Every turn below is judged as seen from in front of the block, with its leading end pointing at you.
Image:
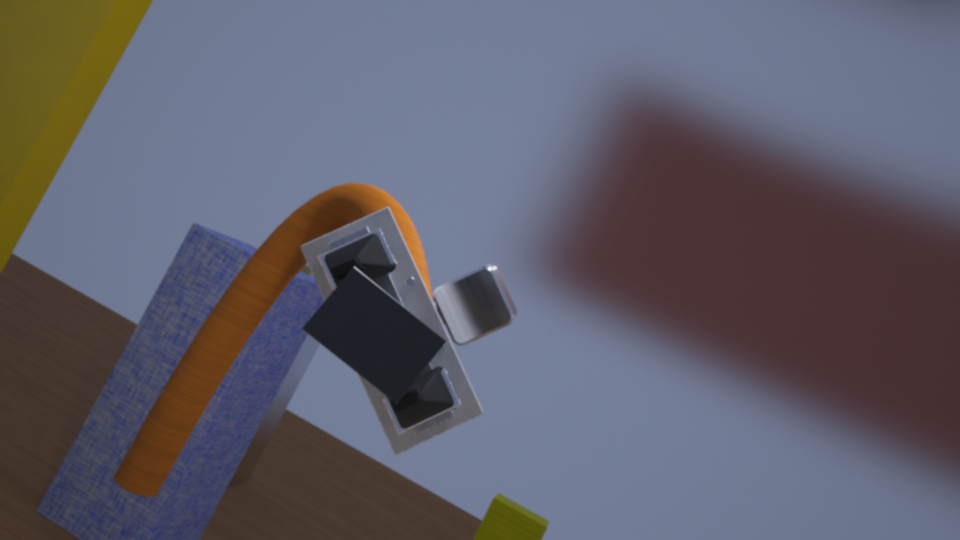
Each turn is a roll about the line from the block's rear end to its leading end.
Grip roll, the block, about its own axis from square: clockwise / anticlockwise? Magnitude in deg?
26.5° anticlockwise
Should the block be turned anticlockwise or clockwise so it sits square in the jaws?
clockwise
